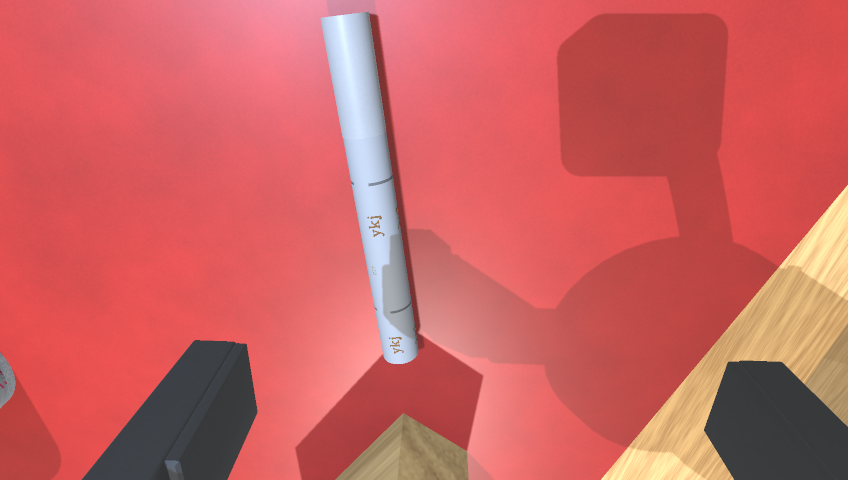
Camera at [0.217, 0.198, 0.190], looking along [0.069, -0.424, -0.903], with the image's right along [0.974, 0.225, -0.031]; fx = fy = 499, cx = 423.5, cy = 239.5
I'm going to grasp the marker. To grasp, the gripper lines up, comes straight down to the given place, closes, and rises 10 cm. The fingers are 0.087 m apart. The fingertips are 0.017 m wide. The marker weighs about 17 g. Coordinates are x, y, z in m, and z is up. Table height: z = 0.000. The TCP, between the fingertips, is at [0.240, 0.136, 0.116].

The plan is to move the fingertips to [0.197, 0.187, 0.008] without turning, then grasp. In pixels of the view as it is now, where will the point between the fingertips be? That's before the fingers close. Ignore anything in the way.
[375, 23]

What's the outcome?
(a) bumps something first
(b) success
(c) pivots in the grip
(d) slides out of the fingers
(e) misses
b

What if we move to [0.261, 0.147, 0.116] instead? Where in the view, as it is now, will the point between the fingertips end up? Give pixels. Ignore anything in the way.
[607, 361]

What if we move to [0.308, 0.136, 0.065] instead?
[695, 311]

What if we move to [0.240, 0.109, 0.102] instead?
[443, 430]

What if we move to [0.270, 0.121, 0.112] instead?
[597, 454]

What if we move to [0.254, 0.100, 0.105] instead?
[494, 478]

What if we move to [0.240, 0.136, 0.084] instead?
[472, 297]

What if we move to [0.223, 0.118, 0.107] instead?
[380, 405]
